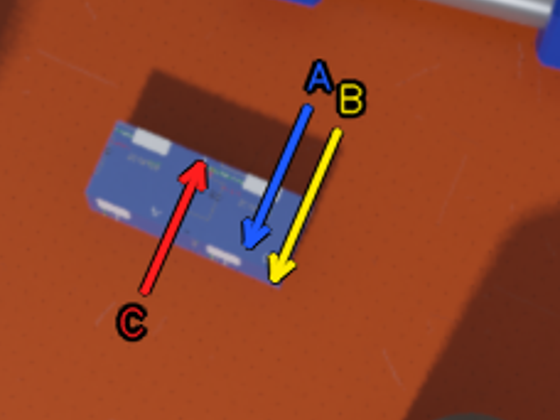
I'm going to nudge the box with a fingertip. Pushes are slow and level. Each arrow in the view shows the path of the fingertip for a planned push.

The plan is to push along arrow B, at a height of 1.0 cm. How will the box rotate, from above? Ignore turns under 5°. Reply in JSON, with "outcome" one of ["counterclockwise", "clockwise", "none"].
{"outcome": "clockwise"}
